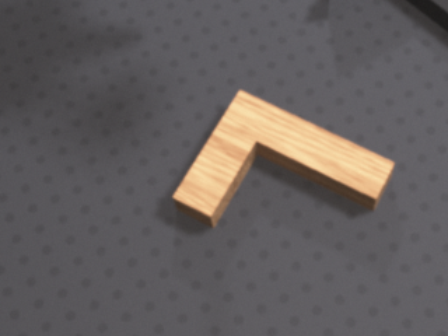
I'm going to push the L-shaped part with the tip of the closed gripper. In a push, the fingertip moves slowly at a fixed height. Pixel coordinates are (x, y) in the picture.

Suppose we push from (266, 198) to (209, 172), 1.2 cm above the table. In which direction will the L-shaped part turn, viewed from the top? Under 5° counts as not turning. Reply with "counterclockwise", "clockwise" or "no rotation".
clockwise
